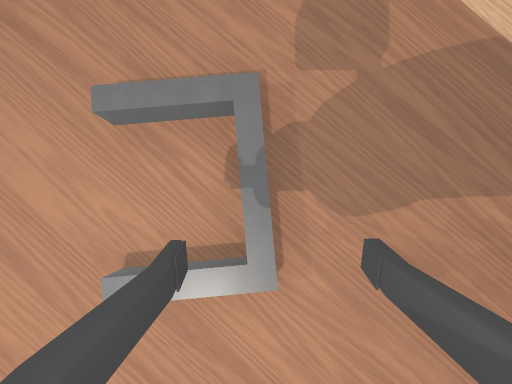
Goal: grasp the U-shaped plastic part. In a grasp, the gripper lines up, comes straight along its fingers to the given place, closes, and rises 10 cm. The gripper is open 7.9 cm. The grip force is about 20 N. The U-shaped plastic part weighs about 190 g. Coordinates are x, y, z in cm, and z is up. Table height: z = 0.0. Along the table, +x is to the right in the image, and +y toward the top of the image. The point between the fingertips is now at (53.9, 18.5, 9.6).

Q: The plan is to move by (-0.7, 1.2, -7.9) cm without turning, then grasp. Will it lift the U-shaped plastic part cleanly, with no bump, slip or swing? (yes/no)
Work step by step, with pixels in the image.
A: Open fingertips: (203, 220) and (309, 219)
Their height above the table: 1.8 cm
Way in: clear.
The fingers overlap it by 1.7 cm from their tips.
Width at the pads: 2.0 cm
Once gripped, the pads press on it head-on.
Weight: about 190 g
Center of mass: (209, 185)
The pads can hold that.
Answer: yes

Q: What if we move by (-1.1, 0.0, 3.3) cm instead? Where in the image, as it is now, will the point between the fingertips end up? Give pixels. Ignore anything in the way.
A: (249, 271)

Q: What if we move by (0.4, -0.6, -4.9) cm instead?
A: (275, 249)
